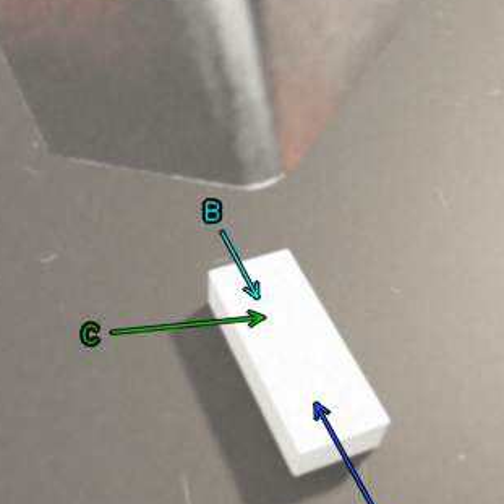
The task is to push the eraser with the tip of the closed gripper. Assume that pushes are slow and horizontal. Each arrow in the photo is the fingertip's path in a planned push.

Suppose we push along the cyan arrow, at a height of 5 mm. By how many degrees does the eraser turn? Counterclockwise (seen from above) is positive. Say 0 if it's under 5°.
0
